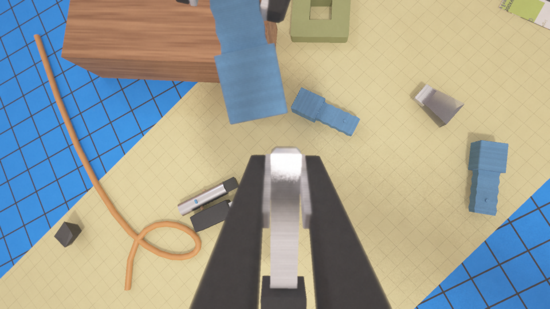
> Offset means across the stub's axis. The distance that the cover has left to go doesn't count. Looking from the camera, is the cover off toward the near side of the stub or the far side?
Far side
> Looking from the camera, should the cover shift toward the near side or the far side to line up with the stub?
Near side
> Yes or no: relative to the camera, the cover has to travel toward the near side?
Yes
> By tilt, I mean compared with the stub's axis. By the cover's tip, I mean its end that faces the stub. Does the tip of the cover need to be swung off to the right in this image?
No.
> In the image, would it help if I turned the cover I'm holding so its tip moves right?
No
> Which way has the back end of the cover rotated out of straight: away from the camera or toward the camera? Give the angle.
Away from the camera, 2°
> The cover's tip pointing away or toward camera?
toward
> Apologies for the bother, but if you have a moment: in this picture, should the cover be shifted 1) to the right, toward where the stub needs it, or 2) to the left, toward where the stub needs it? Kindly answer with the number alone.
1
